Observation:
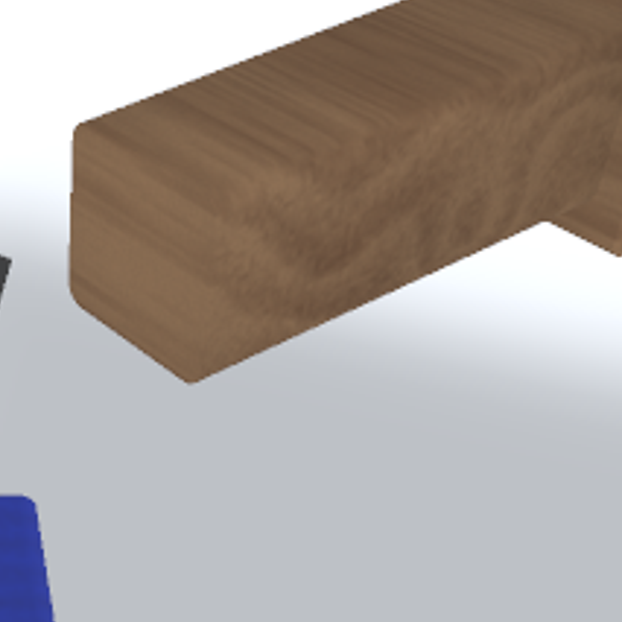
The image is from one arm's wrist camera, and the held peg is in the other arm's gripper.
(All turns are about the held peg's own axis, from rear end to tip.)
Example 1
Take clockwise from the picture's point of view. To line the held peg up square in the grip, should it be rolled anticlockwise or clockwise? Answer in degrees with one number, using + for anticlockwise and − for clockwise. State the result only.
26
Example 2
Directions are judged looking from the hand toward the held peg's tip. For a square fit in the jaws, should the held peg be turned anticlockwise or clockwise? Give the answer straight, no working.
Clockwise
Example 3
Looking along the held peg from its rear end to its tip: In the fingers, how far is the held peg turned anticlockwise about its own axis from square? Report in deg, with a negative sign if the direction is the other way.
26
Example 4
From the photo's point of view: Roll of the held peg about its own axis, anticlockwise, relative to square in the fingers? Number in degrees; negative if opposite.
-26
